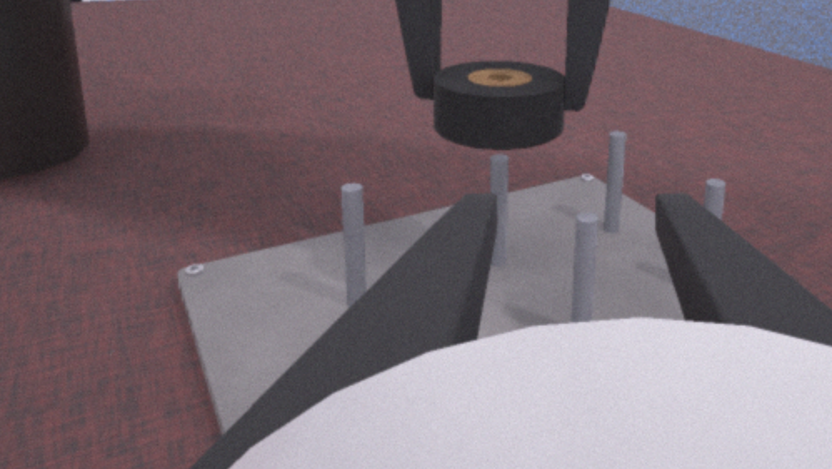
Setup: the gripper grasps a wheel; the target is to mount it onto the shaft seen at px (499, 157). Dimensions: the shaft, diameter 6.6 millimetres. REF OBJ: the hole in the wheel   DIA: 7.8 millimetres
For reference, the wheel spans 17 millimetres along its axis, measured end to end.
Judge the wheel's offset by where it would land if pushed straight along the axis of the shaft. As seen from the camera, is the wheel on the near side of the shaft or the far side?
near
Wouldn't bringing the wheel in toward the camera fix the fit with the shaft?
No
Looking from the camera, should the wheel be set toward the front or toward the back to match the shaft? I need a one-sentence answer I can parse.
It should be set toward the back.
